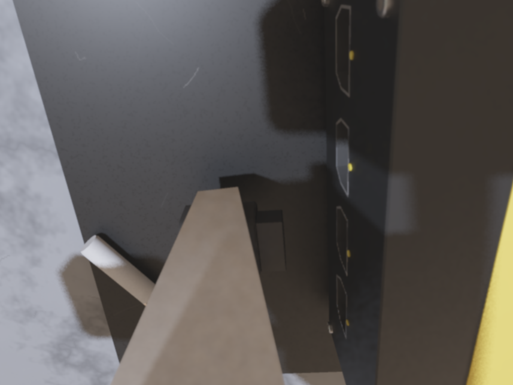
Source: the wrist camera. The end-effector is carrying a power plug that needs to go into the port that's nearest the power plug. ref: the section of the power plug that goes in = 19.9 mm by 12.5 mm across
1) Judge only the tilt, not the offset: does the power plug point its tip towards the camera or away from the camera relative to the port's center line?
towards

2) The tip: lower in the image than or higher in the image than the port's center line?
higher

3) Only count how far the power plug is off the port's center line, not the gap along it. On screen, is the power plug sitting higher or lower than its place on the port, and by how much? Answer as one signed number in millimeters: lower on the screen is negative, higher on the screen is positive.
+2.0 mm

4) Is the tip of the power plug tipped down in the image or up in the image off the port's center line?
down

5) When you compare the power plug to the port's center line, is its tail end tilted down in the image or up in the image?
up

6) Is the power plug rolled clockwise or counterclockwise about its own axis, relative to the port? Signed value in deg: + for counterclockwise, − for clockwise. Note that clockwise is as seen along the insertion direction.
0
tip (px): (284, 236)
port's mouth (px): (341, 236)
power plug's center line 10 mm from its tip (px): (255, 237)
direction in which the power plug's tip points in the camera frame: [0.99, -0.07, -0.15]
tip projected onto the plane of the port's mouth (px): (340, 230)
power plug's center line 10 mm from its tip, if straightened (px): (255, 239)
